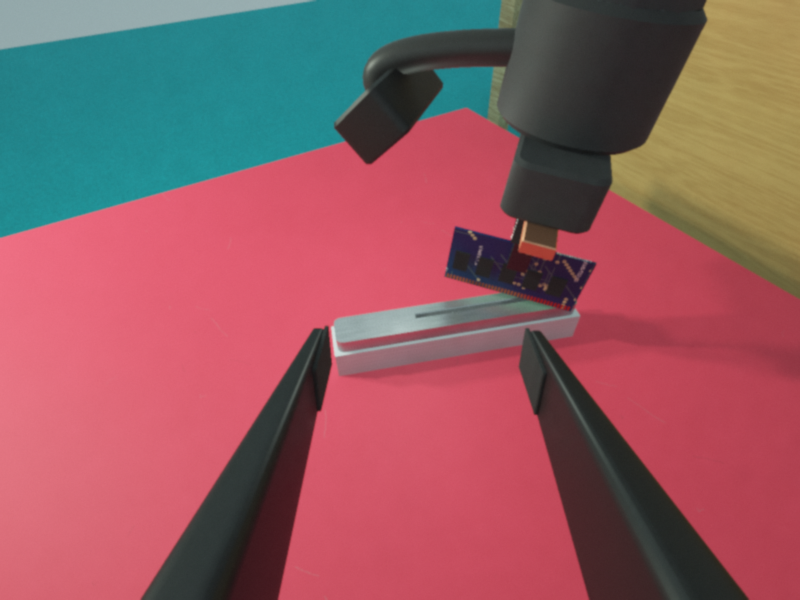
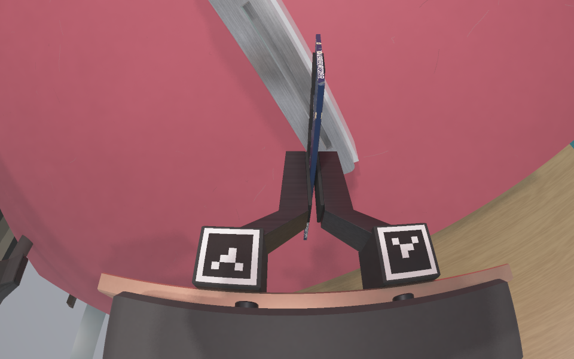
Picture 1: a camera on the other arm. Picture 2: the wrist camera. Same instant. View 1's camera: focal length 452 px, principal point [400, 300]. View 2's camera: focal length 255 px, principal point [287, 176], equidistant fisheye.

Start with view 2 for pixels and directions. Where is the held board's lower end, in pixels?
[312, 118]
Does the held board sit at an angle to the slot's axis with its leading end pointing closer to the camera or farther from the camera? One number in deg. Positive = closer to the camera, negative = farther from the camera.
6
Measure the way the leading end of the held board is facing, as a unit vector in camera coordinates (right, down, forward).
[0.08, -0.76, 0.65]
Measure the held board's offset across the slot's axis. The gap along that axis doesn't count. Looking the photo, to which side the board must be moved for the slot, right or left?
Left
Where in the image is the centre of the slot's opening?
[293, 82]
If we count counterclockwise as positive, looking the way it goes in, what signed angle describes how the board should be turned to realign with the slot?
29°
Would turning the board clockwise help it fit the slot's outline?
No.
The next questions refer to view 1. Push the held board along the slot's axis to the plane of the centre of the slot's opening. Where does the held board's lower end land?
[504, 300]
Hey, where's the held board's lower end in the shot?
[506, 293]
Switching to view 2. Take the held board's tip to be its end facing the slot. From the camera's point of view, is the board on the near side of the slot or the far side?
The far side.
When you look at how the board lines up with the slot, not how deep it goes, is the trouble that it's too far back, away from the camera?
Yes
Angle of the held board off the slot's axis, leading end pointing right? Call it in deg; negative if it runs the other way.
1
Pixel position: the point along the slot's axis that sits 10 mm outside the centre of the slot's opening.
[292, 92]
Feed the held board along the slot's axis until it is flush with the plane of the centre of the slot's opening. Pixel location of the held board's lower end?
[312, 111]
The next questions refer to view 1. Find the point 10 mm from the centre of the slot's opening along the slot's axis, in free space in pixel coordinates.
[481, 294]
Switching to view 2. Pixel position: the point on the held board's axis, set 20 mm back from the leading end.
[312, 149]
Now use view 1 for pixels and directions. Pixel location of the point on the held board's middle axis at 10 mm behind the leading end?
[510, 281]
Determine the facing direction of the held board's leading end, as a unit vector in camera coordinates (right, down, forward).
[-0.07, 0.67, 0.74]
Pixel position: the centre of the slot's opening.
[479, 305]
